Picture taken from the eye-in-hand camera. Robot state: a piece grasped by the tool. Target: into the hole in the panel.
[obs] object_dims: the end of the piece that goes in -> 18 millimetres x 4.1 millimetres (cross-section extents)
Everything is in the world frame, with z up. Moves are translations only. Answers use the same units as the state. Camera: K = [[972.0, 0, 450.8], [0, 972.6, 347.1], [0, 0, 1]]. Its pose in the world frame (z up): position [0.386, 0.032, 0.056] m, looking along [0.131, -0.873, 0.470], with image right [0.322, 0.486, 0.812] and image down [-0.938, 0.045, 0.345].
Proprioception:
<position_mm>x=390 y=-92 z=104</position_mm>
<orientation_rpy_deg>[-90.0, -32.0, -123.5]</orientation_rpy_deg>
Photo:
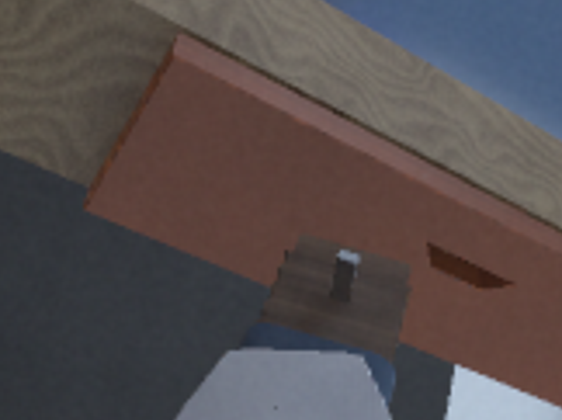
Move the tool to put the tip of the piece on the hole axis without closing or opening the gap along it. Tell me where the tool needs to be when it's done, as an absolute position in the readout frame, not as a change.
x=386 y=-98 z=130
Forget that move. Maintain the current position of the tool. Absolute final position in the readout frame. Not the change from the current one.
x=390 y=-92 z=104
